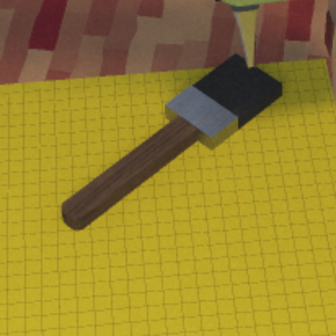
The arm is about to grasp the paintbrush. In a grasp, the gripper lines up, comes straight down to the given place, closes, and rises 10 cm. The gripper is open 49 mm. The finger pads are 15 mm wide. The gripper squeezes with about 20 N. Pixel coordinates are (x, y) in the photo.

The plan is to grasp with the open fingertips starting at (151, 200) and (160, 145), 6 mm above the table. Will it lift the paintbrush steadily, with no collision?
No
